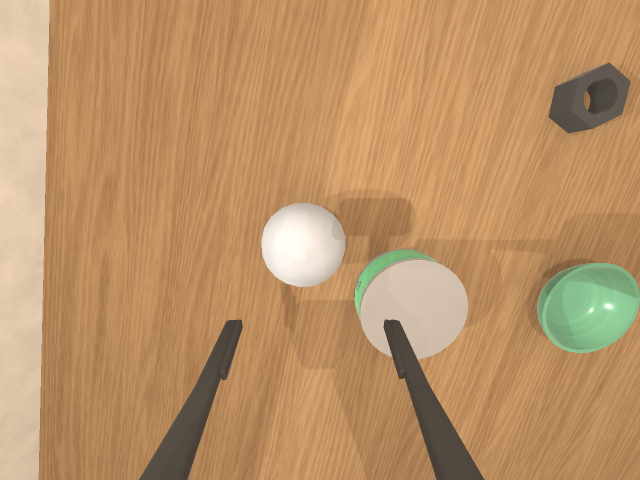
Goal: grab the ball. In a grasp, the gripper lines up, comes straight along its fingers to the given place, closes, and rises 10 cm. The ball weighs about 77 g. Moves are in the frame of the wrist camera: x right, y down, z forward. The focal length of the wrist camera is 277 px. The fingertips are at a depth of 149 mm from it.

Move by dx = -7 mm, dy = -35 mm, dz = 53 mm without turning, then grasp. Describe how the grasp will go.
It's held firmly, and lifts cleanly.

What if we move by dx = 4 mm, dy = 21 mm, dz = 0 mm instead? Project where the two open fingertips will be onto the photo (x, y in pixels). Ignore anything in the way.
[250, 362] and [391, 361]

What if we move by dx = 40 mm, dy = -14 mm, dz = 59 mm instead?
[318, 280] and [419, 281]

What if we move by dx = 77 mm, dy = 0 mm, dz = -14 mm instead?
[392, 331] and [546, 331]

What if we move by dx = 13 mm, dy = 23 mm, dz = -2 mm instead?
[265, 367] and [407, 366]

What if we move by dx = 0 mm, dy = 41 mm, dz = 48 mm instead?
[261, 360] and [368, 360]

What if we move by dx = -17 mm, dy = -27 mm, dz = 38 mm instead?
[233, 265] and [346, 265]

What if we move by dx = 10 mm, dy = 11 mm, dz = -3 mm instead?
[260, 345] and [404, 344]

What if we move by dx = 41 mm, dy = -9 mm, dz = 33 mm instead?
[318, 293] and [433, 293]
